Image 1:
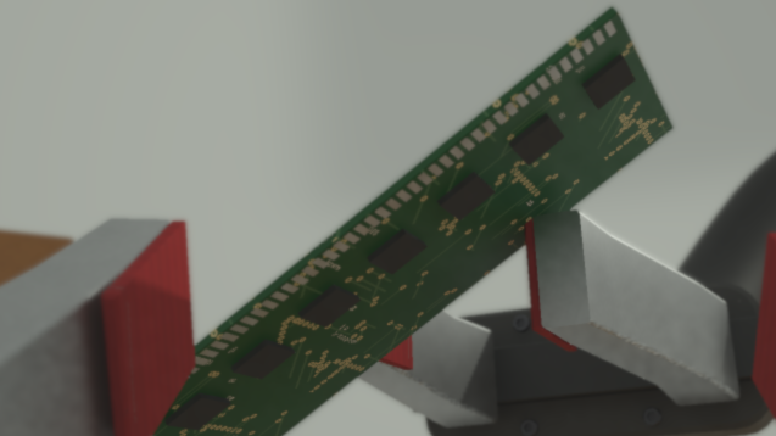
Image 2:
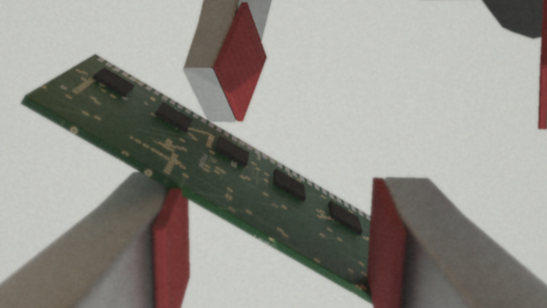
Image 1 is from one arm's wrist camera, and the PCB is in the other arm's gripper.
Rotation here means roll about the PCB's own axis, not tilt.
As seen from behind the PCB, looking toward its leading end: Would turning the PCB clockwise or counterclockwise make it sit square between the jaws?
counterclockwise

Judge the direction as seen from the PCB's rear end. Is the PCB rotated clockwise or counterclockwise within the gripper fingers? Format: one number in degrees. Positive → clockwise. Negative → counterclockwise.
31

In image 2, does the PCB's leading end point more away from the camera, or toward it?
away
